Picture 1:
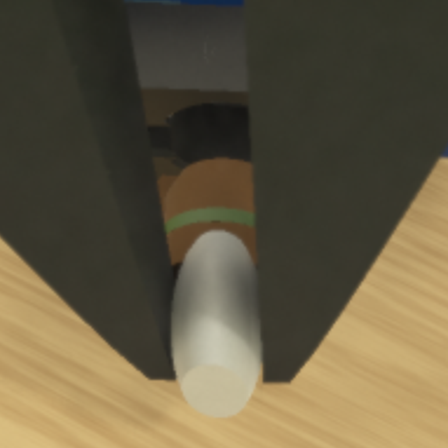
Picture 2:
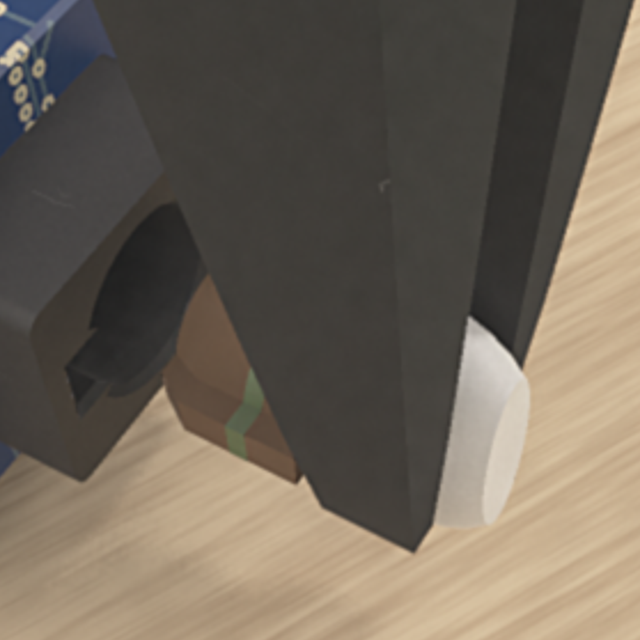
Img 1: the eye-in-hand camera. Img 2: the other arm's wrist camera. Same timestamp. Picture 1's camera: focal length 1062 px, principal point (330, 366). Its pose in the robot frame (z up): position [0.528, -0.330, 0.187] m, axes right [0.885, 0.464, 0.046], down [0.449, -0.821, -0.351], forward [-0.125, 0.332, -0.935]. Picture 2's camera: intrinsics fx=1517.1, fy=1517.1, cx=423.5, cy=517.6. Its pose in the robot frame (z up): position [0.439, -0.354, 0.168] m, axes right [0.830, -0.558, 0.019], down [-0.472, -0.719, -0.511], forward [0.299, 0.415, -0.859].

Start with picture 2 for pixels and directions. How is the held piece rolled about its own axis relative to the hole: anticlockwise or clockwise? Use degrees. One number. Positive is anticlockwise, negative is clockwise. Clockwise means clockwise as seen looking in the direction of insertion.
0
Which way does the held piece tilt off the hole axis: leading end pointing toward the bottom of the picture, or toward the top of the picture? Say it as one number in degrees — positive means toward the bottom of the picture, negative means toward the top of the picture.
0
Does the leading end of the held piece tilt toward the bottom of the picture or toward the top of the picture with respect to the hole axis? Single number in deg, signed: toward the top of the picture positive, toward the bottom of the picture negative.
0
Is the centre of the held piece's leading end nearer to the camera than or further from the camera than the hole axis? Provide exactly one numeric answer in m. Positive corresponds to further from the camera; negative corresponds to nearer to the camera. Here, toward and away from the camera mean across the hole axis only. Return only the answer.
-0.0017
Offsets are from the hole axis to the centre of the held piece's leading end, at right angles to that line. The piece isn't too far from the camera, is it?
No, it isn't.
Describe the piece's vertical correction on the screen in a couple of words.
Move it down
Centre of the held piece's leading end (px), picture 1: (227, 184)
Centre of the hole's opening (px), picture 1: (229, 144)
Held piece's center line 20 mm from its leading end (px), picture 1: (220, 298)
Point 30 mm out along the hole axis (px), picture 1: (220, 312)
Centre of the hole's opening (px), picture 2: (152, 299)
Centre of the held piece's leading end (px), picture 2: (216, 317)
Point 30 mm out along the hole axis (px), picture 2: (389, 411)
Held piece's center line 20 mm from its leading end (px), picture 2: (377, 394)
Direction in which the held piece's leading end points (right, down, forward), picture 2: [-0.87, -0.43, 0.23]
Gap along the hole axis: 0.0086 m
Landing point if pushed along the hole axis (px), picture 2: (150, 286)
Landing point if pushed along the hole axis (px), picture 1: (229, 137)
